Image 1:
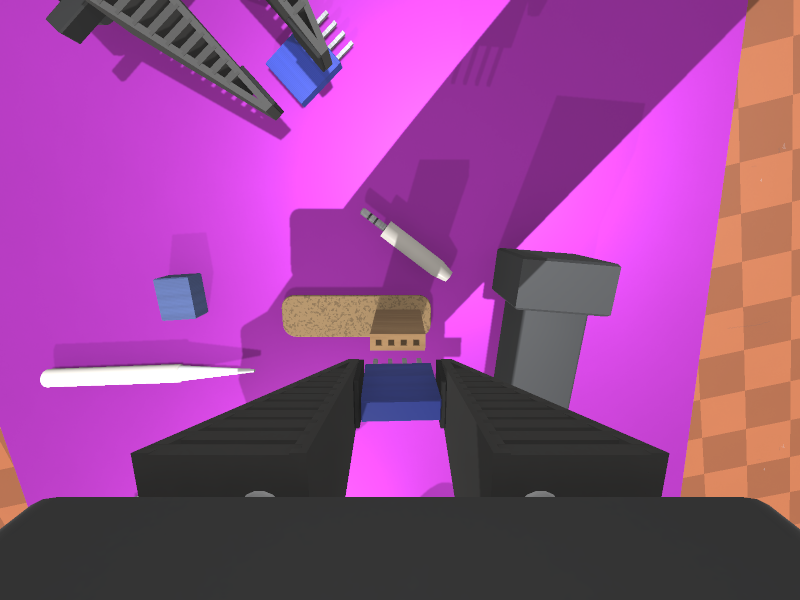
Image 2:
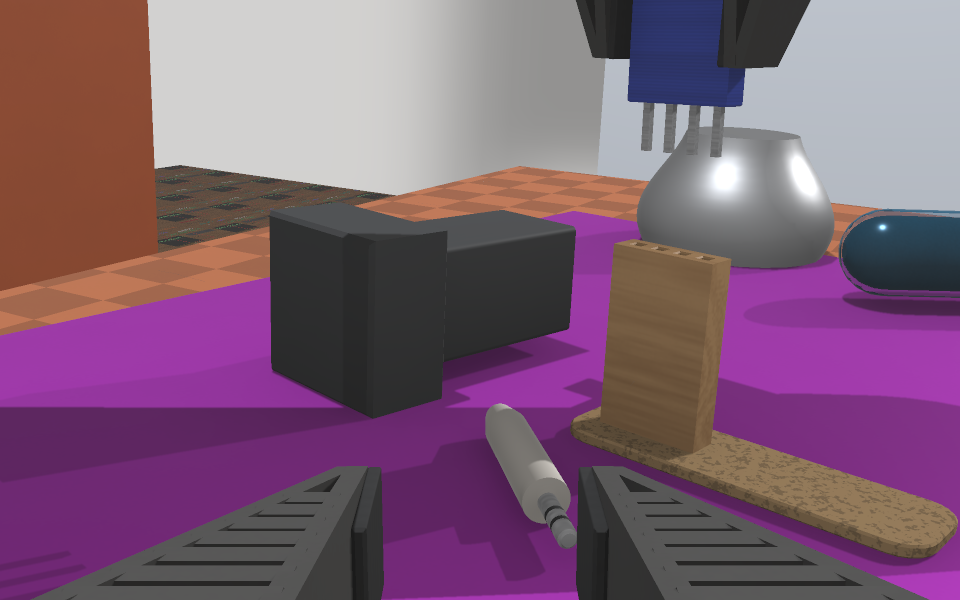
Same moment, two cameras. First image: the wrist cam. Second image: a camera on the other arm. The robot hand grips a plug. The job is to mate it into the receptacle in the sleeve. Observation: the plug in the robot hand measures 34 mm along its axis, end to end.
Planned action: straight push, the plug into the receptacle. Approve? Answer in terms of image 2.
Yes. It's lined up and straight, so guide it straight in.
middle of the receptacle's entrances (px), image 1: (397, 342)
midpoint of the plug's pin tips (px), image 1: (397, 360)
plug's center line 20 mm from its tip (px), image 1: (399, 387)
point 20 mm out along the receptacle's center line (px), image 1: (397, 361)
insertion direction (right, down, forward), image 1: [0.00, -0.23, 0.97]
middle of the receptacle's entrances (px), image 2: (671, 251)
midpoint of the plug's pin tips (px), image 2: (680, 153)
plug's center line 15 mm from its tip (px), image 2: (685, 73)
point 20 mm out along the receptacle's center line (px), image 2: (681, 149)
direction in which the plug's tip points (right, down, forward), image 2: [-0.02, 0.97, 0.23]
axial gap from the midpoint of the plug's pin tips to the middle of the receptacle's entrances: 19.2 mm
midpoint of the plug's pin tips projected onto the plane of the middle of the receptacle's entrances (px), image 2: (670, 251)
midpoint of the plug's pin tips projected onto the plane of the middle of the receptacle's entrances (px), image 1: (397, 341)

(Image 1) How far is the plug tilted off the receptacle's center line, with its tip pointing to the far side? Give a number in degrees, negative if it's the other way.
-1
